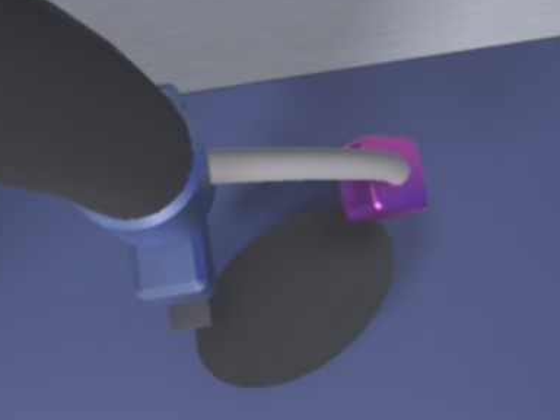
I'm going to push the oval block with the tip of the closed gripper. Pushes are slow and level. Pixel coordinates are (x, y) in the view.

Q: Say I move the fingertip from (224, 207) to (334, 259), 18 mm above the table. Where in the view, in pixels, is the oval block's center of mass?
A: (295, 297)

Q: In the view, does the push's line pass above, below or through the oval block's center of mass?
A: Above it

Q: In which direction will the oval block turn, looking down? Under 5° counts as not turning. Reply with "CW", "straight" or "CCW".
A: CW
